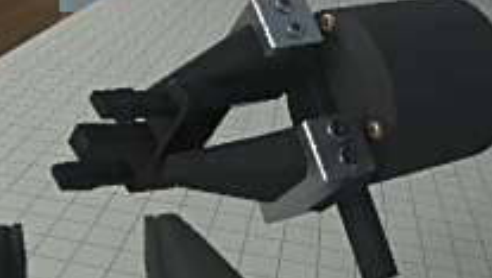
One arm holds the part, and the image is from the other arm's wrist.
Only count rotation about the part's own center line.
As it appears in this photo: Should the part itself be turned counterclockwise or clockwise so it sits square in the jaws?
Clockwise
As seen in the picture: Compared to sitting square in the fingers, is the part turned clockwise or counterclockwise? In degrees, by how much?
Counterclockwise, 19.3°
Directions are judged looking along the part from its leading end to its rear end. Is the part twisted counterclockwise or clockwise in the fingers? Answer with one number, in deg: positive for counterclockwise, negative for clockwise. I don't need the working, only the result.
19.3
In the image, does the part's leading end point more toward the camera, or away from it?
Toward
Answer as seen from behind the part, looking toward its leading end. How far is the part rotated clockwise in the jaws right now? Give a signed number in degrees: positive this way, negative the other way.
19.3
